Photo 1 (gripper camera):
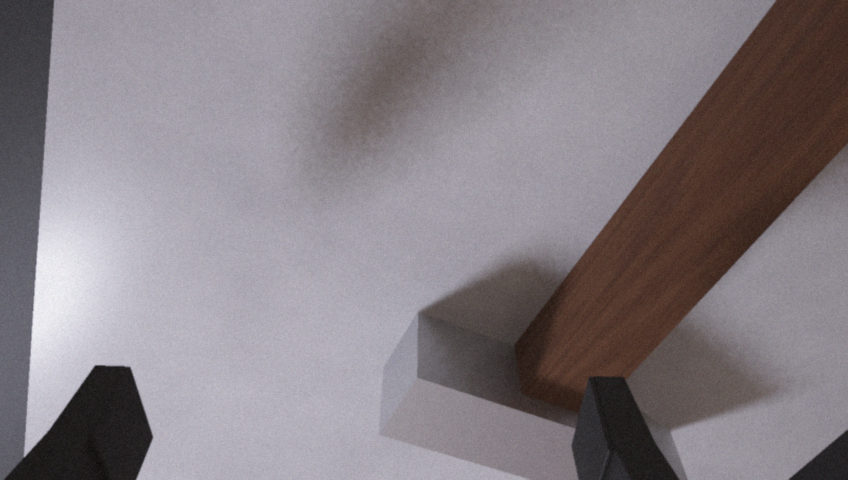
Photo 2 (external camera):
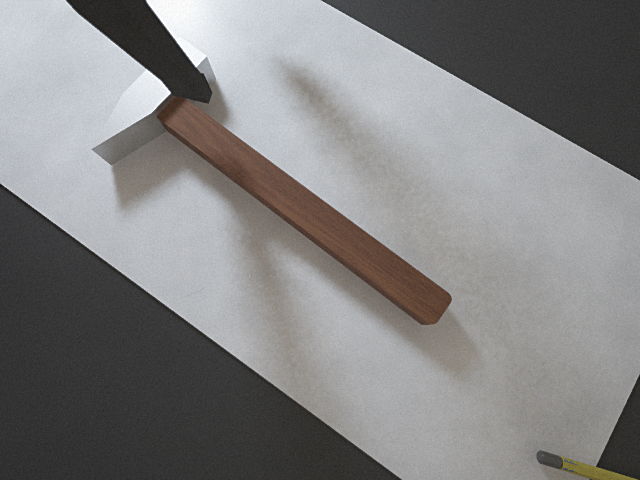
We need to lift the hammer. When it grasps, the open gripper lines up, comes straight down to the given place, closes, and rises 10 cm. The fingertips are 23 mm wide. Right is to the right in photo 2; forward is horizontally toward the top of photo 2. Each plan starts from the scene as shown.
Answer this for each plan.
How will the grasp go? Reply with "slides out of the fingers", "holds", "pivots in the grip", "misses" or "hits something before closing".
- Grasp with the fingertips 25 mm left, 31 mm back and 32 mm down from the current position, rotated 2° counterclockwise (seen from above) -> holds
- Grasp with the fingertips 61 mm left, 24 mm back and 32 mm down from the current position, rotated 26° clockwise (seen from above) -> slides out of the fingers
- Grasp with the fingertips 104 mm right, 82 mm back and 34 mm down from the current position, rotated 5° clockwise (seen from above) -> hits something before closing
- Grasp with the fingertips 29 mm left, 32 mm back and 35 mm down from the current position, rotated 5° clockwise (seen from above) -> holds
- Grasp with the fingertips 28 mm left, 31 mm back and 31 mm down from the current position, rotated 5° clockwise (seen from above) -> holds
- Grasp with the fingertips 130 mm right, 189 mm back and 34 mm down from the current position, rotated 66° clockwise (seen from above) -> slides out of the fingers
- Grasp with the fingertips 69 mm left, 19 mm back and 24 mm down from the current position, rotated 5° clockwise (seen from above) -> hits something before closing
